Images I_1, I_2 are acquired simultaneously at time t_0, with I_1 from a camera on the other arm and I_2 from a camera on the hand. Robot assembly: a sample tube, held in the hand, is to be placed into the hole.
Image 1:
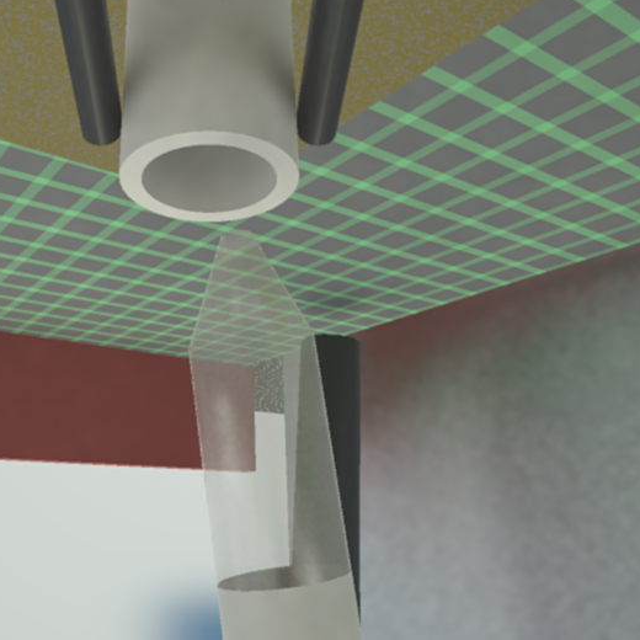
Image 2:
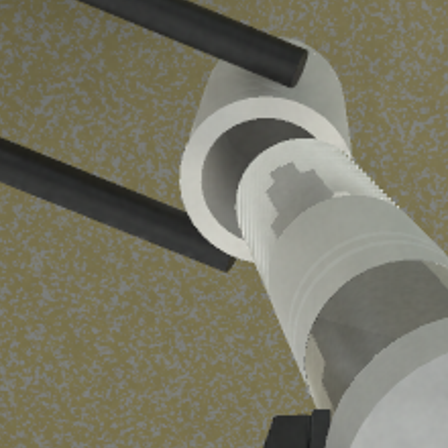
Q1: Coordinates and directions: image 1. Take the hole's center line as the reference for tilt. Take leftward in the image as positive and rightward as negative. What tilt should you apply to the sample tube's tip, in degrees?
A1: -7°
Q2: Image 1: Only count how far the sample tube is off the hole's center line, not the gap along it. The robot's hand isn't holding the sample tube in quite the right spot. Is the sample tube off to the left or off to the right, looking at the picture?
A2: It's off to the right.
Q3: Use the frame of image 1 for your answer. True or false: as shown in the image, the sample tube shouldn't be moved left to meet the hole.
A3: False
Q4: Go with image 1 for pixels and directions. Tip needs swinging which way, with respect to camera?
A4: Away from the camera.
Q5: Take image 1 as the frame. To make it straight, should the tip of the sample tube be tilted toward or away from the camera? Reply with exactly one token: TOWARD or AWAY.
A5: AWAY
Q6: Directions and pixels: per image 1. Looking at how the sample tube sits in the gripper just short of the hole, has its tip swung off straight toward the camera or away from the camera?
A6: Its tip has swung 7° toward the camera.
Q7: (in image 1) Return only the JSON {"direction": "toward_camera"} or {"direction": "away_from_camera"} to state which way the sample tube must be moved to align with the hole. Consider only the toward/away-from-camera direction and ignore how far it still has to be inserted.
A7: {"direction": "toward_camera"}
